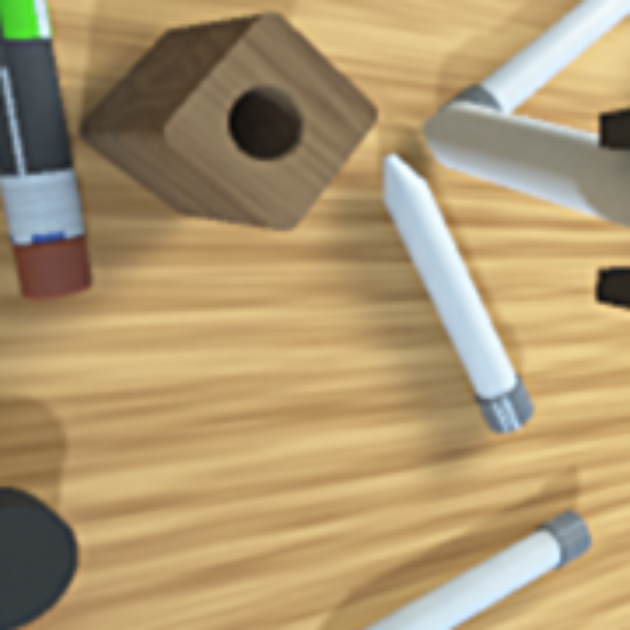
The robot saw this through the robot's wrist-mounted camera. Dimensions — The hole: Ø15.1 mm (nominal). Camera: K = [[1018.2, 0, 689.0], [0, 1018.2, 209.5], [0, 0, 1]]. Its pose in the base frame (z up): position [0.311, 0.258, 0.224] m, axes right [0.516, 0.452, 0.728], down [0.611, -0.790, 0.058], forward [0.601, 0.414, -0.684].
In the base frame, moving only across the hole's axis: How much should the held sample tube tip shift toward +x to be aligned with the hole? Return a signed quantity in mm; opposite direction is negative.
-10.4
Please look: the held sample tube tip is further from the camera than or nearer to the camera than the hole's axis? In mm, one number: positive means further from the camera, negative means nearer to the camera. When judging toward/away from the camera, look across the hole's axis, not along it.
13.3
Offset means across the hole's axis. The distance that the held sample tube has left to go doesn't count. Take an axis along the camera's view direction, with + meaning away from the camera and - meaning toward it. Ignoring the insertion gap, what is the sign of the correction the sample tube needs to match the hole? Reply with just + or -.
-
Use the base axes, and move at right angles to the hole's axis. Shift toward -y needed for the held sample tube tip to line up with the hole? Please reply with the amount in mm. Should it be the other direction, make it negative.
8.4
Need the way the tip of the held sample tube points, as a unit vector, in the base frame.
[-0.05, 0.14, -0.99]
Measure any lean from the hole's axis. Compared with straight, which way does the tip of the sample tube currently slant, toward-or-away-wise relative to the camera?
Away from the camera
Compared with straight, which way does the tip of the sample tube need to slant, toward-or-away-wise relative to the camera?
Toward the camera
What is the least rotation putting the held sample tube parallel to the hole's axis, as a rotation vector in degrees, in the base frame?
[-8, -3, 0]
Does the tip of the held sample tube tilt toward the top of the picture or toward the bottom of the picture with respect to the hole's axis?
Up
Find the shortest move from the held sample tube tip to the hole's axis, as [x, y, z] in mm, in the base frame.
[-10.4, -8.4, 0.0]
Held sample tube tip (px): (429, 127)
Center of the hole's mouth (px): (266, 124)
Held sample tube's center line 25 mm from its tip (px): (503, 148)
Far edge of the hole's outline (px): (301, 124)
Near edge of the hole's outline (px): (228, 123)
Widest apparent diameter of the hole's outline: 75 px
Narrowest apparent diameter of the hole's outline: 72 px
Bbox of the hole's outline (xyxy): [228, 86, 301, 161]
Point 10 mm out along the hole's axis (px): (288, 124)
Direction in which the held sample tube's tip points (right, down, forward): [-0.68, -0.20, 0.70]
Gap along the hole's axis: 38.7 mm
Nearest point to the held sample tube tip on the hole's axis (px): (363, 124)
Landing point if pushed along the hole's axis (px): (328, 126)
